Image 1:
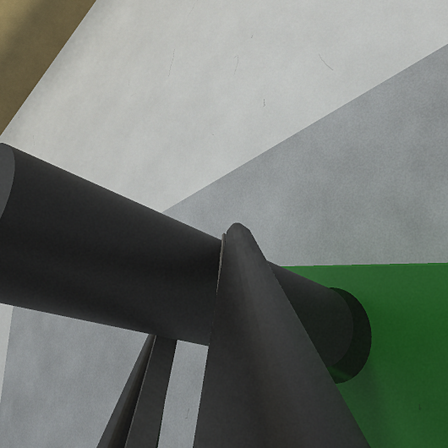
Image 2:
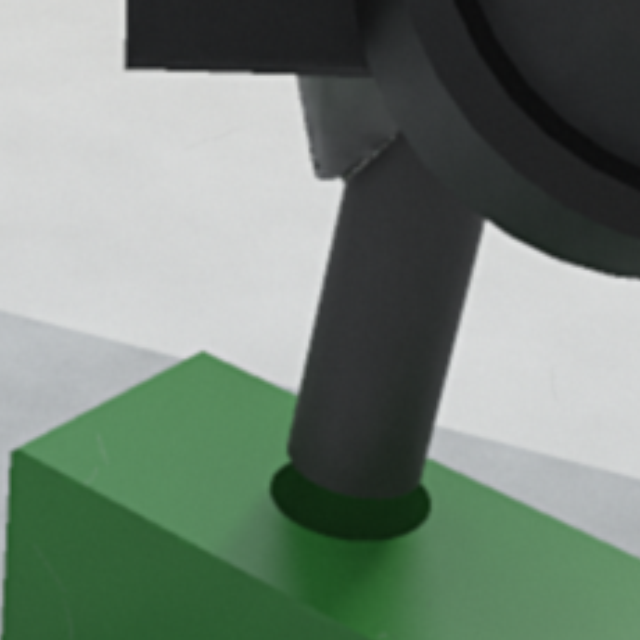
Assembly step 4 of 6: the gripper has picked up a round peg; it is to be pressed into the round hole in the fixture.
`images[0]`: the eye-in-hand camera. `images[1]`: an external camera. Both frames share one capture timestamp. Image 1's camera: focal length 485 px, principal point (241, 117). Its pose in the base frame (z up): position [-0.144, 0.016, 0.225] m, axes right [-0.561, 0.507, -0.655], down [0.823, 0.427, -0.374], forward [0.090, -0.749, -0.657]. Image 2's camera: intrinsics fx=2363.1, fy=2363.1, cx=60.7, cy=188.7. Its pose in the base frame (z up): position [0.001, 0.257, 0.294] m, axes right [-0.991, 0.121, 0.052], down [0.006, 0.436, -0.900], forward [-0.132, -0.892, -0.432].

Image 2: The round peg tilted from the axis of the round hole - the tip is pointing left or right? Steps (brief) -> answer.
Tip at (354, 460)
50 mm back along its center line: (420, 176)
If it were straight, that would be at (389, 174)
The difference has a component of 30.9 px right
At about 6.77 px/mm, that's 30.9 / 6.77 = 4.6 mm
Its back end leans asin(4.6 / 50) = 5° that way, so its tip points left
Answer: left
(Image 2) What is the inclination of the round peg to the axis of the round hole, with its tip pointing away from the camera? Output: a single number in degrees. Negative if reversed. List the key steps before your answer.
If it were straight, the round peg would be seen about 59° from end-on
It's seen about 60° from end-on
Its back end leans 60 - 59 = 1° away from the camera, so its tip points towards the camera
Answer: -1
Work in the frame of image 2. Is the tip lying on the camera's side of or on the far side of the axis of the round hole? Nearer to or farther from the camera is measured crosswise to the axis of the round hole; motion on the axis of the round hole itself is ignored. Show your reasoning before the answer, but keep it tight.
Image 2: tip at (354, 460), round hole at (350, 495)
Image 1: tip at (318, 326), round hole at (331, 333)
Let g be the gap along the axis, d the offset away from image 2's camera, and s the offset to the right in image 2
s ≈ -0.1 mm
In image 2 it looks 5.6 mm out along the axis: 0.85 g + 0.53 d = 5.6
In image 1 it looks -1.4 mm across the axis (down is positive): -0.81 d - 0.58 s = -1.4
Solving: g = 5.5 mm, d = 1.8 mm
Answer: far side
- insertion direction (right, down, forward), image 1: [0.65, 0.37, 0.66]
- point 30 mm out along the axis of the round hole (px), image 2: (370, 330)
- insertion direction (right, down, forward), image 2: [-0.05, 0.90, 0.43]
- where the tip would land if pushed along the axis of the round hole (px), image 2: (350, 489)
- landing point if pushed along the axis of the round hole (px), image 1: (328, 327)
